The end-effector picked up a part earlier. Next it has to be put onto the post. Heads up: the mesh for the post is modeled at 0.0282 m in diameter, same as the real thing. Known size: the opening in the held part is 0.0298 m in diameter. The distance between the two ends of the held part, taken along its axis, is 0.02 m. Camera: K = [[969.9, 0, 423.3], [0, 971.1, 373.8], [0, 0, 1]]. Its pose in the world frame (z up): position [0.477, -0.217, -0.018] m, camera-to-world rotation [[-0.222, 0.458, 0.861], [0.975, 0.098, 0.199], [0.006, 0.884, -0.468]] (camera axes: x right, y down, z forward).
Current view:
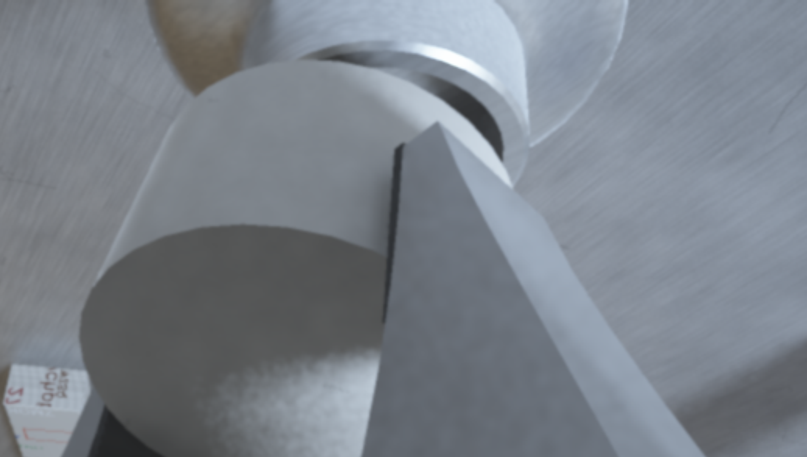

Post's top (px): (385, 156)
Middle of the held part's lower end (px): (337, 222)
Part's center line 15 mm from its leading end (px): (305, 344)
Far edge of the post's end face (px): (380, 237)
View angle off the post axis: 49°
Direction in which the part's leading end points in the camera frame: [0.11, -0.75, 0.65]
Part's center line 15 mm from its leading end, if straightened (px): (331, 370)
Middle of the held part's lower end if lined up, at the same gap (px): (383, 244)
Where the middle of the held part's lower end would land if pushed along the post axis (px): (341, 132)
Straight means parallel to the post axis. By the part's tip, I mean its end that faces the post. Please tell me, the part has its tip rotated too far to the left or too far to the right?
Too far to the right.
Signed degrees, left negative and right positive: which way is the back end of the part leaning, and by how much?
-8°
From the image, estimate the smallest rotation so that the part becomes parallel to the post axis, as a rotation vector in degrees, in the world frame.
[-10, 11, 0]
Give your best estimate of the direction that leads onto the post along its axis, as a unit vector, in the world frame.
[0.00, 0.00, -1.00]
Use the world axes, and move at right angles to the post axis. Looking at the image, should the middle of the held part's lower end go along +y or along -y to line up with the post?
+y
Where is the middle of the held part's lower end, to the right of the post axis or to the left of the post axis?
Left
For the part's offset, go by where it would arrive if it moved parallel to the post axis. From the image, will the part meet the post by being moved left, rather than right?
No
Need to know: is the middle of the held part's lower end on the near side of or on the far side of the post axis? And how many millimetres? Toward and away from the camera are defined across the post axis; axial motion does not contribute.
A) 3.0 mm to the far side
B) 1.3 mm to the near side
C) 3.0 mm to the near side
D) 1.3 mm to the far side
C
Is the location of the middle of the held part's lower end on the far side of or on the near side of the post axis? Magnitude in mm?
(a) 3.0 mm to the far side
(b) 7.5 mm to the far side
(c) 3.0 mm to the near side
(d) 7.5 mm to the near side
c
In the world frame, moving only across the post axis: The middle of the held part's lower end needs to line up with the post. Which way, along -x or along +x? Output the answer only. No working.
+x
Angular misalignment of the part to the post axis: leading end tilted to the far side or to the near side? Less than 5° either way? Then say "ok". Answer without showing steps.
Far side
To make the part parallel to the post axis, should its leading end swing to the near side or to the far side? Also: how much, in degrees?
Near side, 13°
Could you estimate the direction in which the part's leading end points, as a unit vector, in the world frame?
[0.19, 0.17, -0.97]
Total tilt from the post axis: 15°
